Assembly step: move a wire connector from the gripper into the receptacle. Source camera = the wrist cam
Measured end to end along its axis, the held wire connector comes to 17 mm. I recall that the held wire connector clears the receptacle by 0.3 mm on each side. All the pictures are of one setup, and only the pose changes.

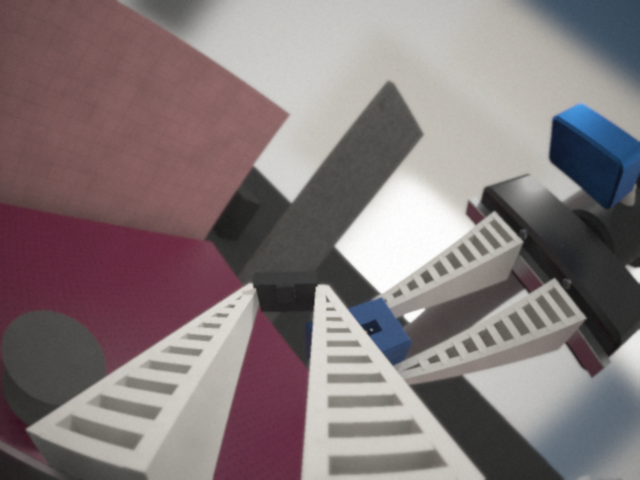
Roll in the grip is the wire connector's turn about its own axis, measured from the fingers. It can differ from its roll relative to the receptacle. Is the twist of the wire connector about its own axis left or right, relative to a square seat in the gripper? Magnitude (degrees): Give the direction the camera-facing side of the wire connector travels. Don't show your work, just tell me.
Right, 3.5°
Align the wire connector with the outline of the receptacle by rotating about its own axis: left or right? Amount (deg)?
Right, 19.7°
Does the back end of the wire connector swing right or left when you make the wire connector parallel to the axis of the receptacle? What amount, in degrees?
0.0°
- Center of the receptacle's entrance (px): (353, 334)
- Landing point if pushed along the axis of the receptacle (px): (288, 308)
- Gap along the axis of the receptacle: 0.11 cm

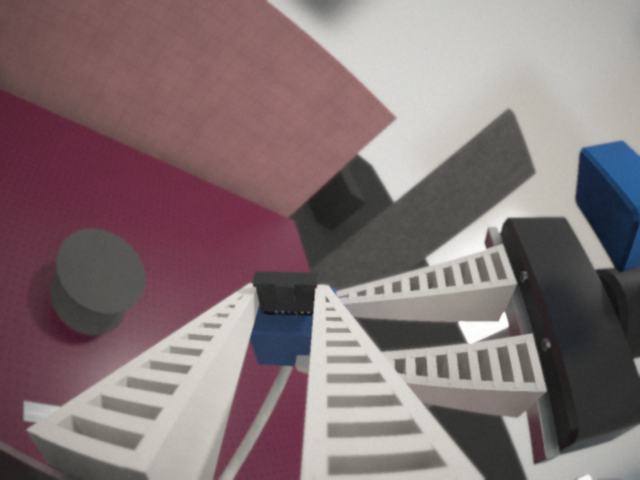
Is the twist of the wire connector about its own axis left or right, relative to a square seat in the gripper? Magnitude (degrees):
0.0°
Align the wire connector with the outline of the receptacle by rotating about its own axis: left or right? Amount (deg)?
0.0°
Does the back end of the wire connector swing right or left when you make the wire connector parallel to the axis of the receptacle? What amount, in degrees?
0.0°
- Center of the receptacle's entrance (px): (288, 309)
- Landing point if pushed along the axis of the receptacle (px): (288, 309)
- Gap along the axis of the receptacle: 0.17 cm
